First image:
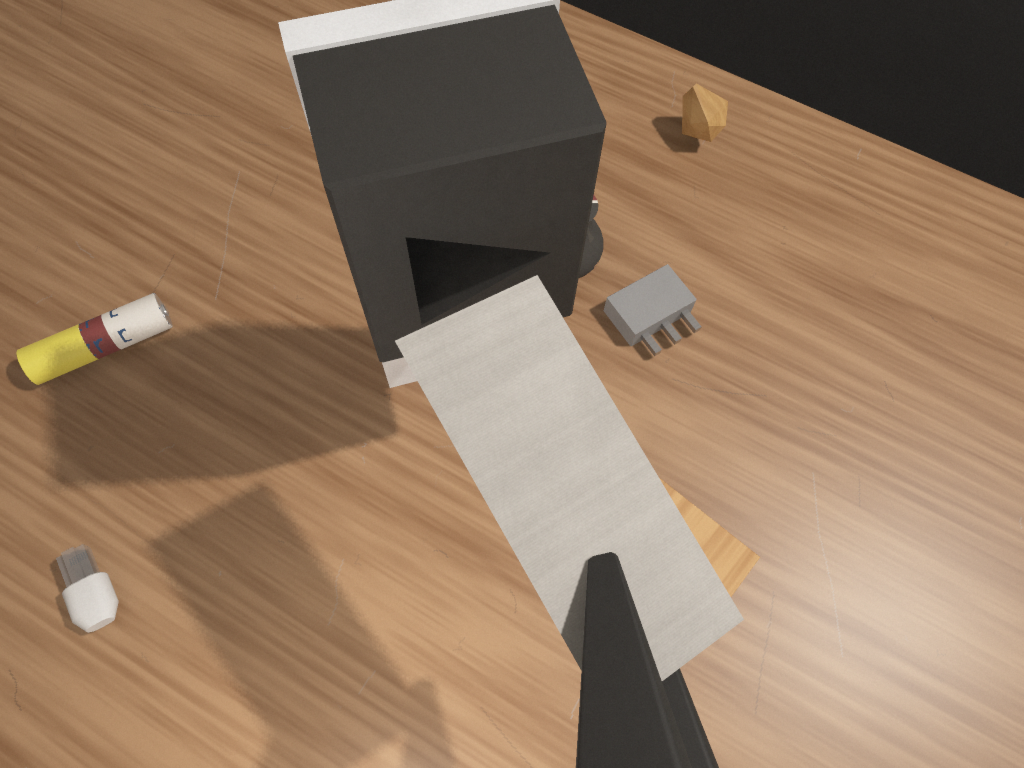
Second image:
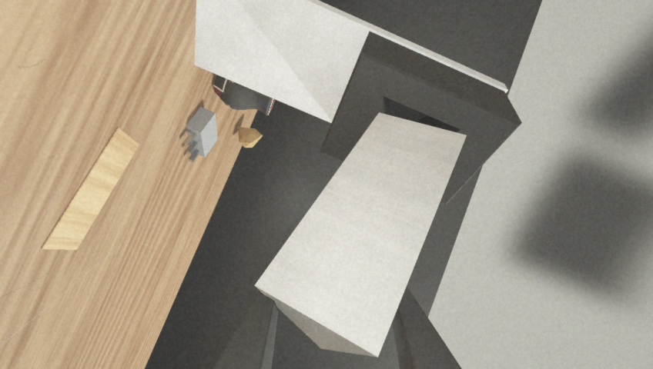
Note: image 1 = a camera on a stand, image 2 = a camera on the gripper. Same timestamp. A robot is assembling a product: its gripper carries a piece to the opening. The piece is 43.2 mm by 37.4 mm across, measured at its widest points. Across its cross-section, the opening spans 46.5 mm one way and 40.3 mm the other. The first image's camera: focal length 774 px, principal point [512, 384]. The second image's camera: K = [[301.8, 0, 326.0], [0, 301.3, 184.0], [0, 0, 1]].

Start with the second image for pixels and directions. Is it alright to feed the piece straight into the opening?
Not yet. Swing the piece's back end 19° to the right and 6° toward the viewer, pivoting on its tip. Roll it 20° clockwise, as seen from its back end. Shift the piece 3.7 mm to the left and 3.2 mm away from the viewer. Then push it straight in.
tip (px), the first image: [459, 324]
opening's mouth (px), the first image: [460, 274]
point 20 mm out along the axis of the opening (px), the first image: [479, 334]
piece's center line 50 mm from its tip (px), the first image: [552, 484]
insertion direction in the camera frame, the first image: [-0.28, -0.88, 0.39]
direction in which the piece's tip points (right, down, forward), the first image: [-0.50, -0.86, 0.13]
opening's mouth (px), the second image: [409, 132]
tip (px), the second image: [416, 142]
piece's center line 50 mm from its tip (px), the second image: [378, 213]
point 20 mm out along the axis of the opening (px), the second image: [409, 152]
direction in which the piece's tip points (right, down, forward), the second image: [0.49, -0.68, 0.55]
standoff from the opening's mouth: 16.3 mm
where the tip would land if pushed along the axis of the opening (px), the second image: [416, 127]
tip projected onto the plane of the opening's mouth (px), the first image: [444, 274]
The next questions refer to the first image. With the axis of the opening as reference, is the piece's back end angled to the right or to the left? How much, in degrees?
right, 13°
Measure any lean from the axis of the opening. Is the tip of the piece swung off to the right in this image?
No.
